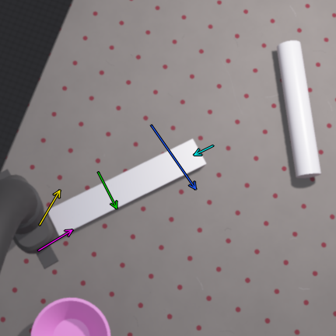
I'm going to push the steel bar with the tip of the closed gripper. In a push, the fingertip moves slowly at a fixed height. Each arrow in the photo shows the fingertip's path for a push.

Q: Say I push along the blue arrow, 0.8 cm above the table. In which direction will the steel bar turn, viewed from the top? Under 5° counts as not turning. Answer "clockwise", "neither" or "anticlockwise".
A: clockwise
